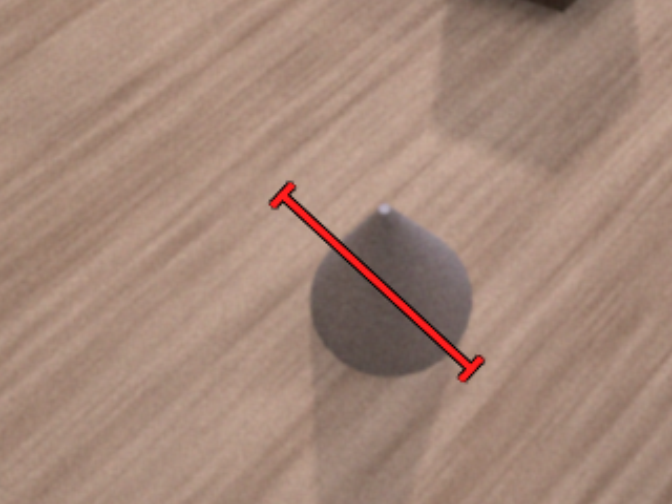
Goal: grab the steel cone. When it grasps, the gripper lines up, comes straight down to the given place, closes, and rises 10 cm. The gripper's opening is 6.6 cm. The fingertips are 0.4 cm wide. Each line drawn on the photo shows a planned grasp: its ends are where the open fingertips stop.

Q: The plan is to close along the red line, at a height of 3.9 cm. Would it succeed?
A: No.
